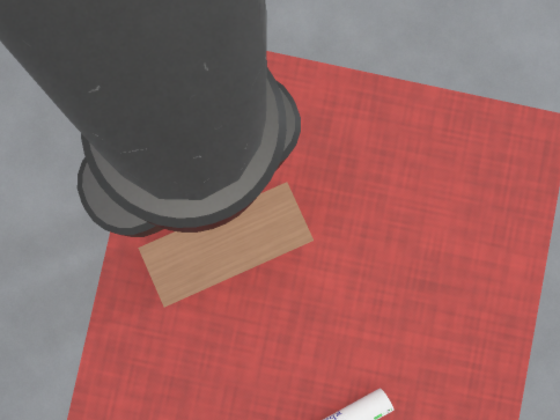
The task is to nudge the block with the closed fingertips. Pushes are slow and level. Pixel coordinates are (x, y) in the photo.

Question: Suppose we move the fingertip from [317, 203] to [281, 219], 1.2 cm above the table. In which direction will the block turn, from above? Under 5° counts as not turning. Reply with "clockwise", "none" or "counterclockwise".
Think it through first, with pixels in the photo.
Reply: In the photo, it goes mostly left.
The center of mass is at [225, 244].
The push's line passes through the center of mass.
Pushing left, through the center of mass, slides it with almost no turn.
Answer: none
